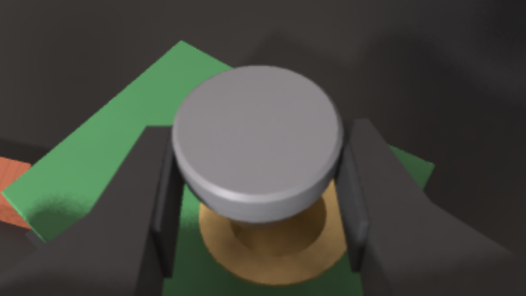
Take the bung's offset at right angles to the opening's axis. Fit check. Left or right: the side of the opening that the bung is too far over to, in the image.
Left
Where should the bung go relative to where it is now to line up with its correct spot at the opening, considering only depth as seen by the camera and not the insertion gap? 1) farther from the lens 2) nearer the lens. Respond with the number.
2
